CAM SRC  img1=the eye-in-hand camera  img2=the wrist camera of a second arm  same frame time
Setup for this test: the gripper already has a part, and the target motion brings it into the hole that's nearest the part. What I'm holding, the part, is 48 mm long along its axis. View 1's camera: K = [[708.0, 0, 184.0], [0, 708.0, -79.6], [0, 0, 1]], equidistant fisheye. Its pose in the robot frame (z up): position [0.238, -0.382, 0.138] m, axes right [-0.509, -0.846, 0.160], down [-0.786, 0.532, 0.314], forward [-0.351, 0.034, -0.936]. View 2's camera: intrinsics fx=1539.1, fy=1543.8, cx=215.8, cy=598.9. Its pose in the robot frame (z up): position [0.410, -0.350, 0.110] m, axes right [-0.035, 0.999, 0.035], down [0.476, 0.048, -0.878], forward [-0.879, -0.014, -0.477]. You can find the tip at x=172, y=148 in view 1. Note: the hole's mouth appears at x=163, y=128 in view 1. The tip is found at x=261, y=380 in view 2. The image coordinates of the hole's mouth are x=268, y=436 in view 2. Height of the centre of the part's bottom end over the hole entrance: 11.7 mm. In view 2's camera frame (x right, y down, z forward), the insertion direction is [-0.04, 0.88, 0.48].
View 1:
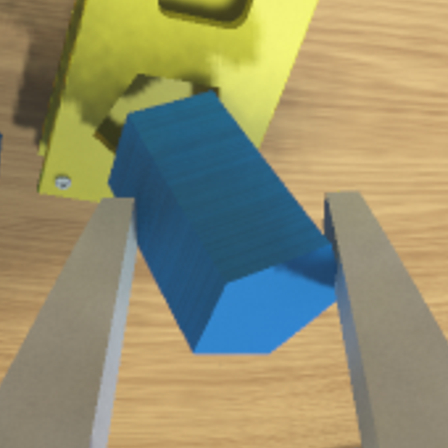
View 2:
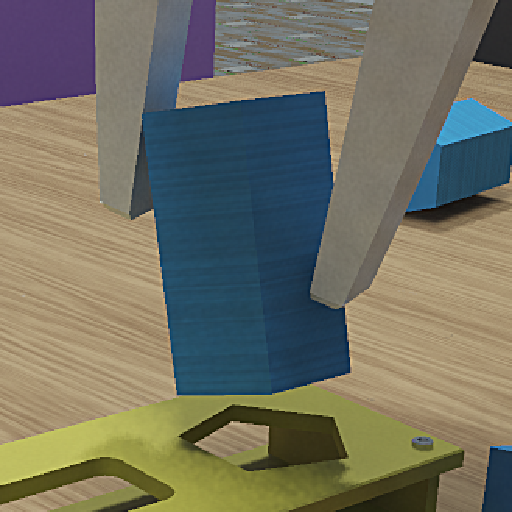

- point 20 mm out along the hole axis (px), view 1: x=176, y=180
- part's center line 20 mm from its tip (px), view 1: x=209, y=207
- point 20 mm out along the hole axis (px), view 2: x=273, y=332
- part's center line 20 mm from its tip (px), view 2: x=248, y=267
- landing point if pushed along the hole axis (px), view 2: x=257, y=440
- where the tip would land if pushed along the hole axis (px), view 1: x=165, y=118

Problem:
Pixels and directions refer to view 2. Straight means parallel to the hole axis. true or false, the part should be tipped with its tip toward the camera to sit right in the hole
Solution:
false

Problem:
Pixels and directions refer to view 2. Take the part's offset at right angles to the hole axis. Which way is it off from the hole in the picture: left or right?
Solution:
Left

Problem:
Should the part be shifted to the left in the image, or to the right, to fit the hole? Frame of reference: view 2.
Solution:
It should be shifted to the right.

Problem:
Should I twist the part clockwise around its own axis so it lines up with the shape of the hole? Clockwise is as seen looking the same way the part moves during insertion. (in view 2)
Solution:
yes

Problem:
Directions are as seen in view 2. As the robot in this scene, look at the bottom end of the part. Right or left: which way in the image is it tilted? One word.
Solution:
right

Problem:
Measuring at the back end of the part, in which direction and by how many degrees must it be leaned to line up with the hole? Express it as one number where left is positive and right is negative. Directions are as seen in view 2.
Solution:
-9°
